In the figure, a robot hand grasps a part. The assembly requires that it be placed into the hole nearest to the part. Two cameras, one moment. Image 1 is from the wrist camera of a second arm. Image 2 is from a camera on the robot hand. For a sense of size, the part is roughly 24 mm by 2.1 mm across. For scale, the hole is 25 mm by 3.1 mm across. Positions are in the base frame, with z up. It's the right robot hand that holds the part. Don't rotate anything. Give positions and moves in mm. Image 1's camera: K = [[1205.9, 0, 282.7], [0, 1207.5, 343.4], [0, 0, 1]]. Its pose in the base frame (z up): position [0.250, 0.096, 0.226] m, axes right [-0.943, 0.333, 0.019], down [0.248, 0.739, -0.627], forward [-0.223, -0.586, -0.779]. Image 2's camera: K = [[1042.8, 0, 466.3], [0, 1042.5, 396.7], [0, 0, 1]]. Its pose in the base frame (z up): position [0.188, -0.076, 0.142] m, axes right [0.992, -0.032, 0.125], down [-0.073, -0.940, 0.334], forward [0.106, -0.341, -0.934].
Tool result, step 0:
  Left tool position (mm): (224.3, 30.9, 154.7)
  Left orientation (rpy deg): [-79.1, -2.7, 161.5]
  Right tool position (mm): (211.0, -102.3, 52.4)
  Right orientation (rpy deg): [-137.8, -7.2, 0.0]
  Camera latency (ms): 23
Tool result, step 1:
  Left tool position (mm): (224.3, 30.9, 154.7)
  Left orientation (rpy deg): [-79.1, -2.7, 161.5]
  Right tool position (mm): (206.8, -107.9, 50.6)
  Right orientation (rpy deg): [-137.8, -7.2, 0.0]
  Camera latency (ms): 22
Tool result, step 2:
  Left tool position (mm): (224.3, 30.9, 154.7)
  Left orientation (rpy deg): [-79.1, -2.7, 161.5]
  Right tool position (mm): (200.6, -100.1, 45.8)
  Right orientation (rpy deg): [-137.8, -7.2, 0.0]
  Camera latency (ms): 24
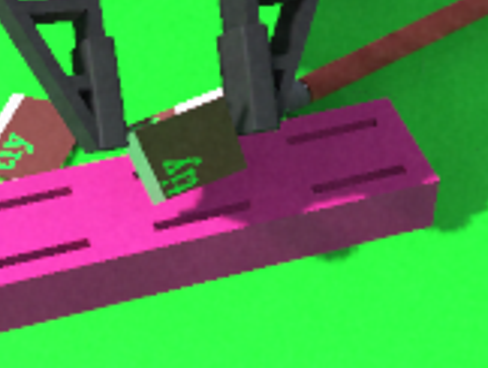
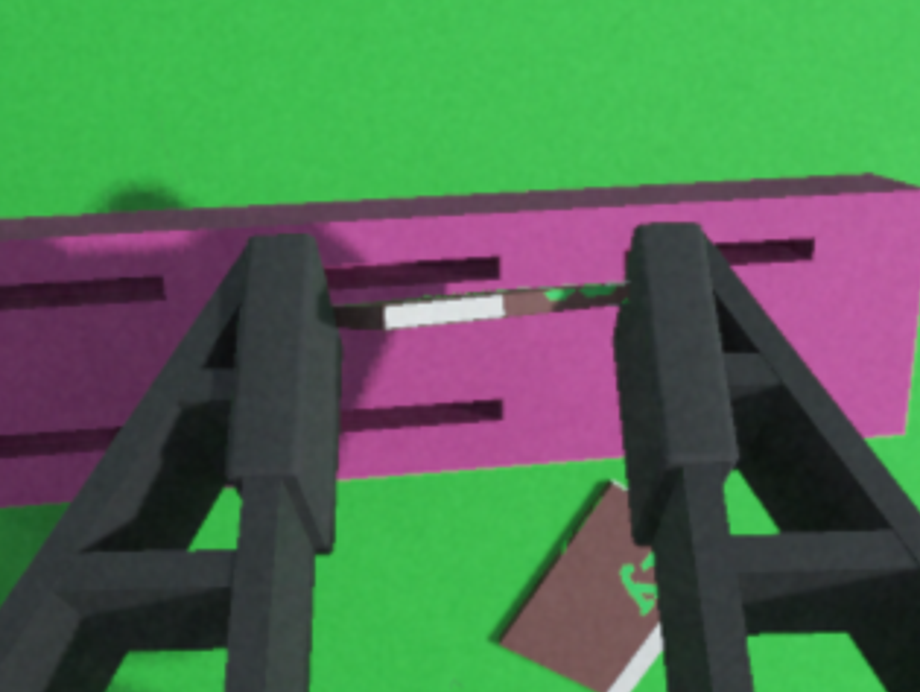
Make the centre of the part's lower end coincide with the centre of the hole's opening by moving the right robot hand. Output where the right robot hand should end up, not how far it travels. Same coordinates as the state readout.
(200.5, -98.2, 36.8)
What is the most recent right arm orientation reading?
[-137.8, -7.2, 0.0]
